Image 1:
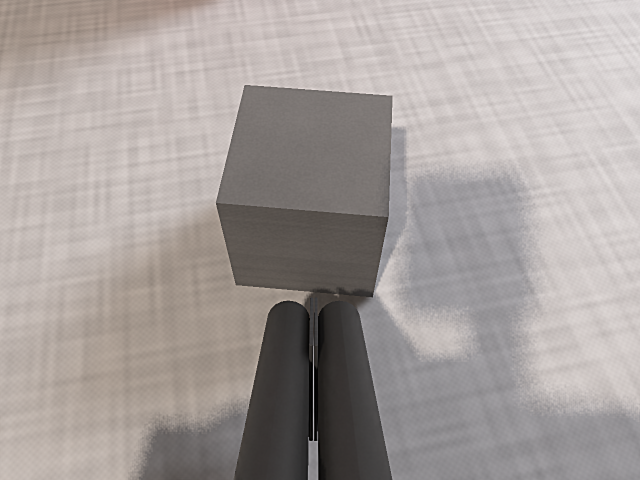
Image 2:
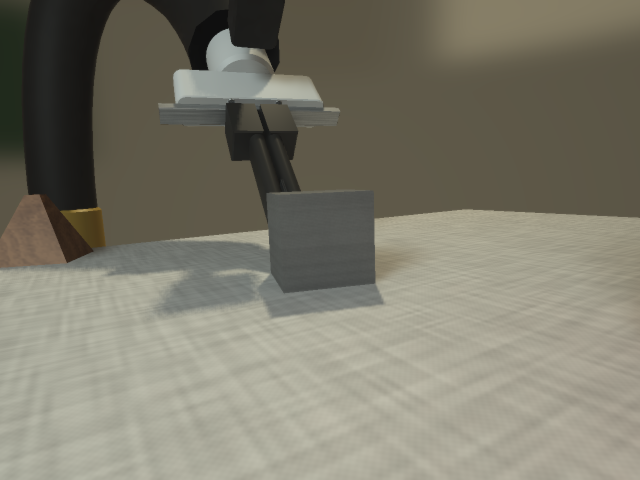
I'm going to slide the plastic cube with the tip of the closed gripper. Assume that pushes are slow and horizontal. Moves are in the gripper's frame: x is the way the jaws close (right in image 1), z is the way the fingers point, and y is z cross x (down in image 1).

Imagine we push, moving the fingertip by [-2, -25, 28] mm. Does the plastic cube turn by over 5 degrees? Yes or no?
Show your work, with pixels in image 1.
The push goes from [313, 338] to [307, 210].
In image 1, it goes mostly up.
The center of mass is at [310, 194]. Projected to the push's height, it's at [310, 188].
The push's line passes through the center of mass.
Pushing up, through the center of mass, slides it with almost no turn.
Answer: No
